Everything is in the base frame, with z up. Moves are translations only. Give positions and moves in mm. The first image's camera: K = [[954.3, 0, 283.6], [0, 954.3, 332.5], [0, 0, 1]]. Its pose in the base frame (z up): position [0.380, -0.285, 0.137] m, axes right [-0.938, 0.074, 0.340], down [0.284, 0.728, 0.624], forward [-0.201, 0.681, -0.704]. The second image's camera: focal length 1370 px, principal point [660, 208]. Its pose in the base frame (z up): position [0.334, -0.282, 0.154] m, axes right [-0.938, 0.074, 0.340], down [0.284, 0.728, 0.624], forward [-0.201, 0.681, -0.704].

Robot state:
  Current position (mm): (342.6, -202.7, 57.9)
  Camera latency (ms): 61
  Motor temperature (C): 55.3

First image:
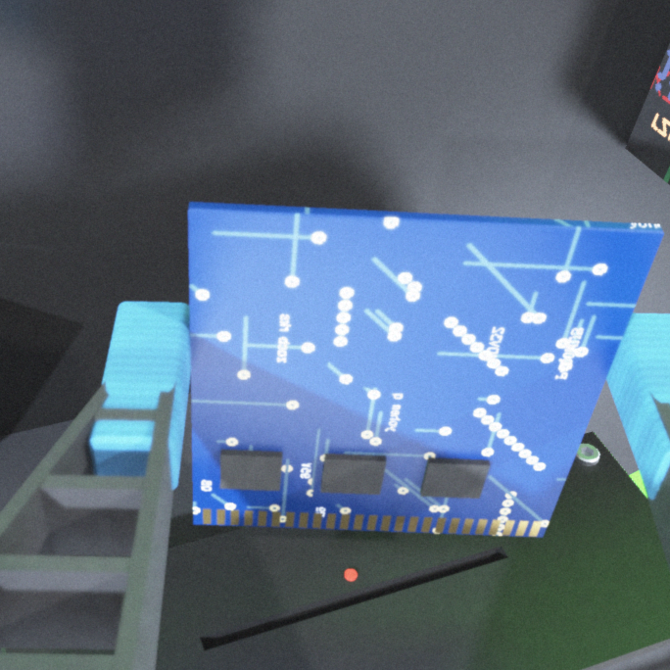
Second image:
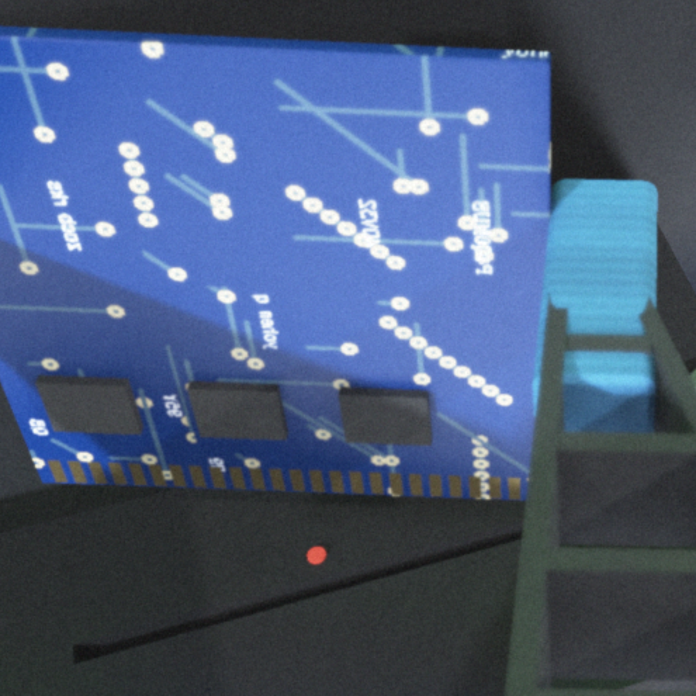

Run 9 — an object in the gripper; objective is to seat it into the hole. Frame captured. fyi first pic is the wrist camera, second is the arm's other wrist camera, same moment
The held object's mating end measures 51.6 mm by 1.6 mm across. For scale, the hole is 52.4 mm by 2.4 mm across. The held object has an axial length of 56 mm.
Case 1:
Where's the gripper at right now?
(342.6, -202.7, 57.9)

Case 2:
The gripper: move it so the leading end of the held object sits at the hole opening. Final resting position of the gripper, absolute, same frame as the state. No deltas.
(344.4, -185.5, 58.2)

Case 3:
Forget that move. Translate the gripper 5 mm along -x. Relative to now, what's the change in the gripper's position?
(-5.0, 0.0, 0.0)
